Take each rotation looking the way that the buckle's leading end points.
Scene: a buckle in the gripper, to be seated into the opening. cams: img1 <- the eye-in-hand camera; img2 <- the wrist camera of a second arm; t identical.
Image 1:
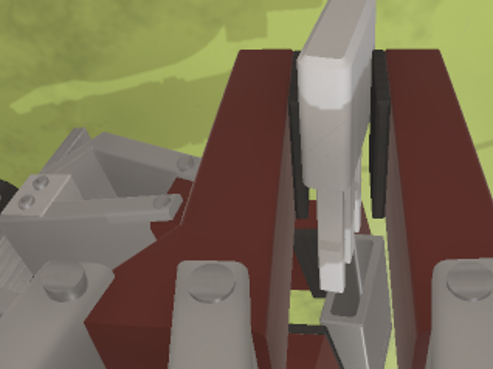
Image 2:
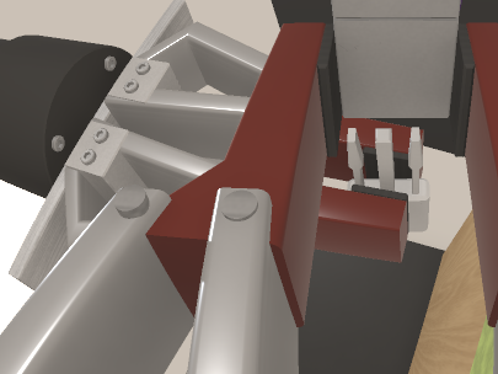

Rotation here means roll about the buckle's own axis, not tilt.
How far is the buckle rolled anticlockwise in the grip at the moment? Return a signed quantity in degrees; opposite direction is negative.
-12
